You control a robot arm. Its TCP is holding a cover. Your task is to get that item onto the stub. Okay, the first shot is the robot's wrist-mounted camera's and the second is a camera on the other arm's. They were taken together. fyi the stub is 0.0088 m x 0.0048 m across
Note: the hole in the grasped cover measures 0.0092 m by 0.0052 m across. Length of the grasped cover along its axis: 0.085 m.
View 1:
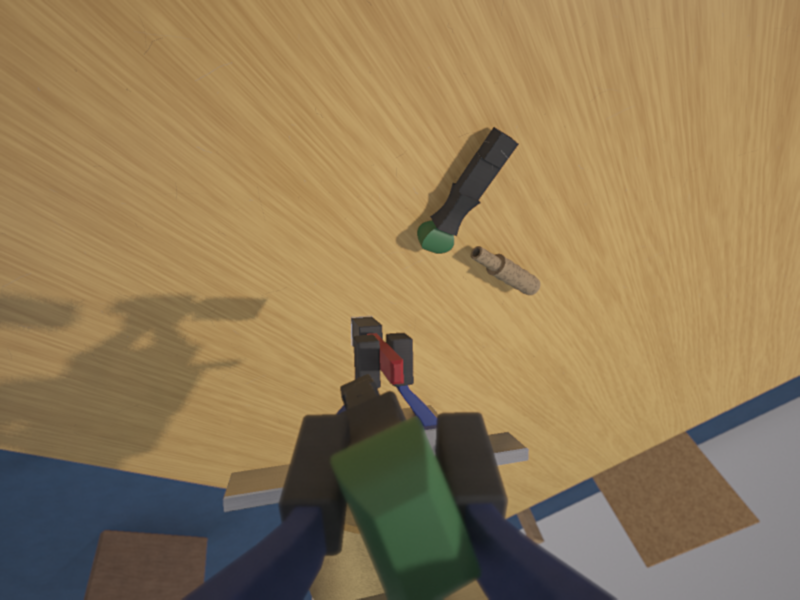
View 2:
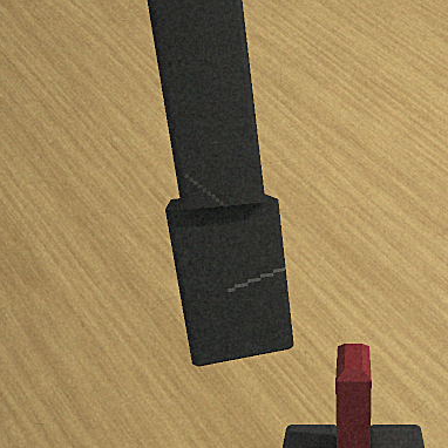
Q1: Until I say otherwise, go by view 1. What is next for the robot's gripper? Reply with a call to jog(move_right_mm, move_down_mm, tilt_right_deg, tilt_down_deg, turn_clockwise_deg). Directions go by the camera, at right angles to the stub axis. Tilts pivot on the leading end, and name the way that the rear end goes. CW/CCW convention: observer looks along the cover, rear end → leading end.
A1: jog(13.8, -6.2, 4, 8, 19)
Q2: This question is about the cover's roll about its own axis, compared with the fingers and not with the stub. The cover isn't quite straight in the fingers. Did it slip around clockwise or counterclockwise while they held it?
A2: It slipped around counterclockwise, 22 degrees.
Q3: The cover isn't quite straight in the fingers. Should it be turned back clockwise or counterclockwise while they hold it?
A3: It should be turned back clockwise, 22 degrees.
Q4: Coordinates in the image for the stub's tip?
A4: (397,373)
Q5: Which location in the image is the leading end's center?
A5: (362,400)
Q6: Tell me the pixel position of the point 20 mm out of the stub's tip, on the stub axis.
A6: (413,391)
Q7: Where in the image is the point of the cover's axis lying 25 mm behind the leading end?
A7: (370,419)
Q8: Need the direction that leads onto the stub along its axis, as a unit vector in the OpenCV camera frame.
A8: [-0.24, -0.08, 0.97]
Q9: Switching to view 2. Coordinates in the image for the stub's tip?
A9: (353,355)
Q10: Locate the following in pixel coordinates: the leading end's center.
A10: (238,334)
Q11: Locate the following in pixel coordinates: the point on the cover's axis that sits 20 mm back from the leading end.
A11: (214,165)
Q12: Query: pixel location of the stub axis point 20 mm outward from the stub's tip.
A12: (353,215)
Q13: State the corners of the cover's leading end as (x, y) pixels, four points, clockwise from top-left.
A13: (191,323), (273,309), (295,349), (192,369)
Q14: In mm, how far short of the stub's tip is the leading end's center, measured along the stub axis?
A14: 7 mm
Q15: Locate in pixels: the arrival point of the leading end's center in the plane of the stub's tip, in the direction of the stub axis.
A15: (244,381)
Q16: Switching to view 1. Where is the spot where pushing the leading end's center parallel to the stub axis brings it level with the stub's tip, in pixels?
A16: (359,393)
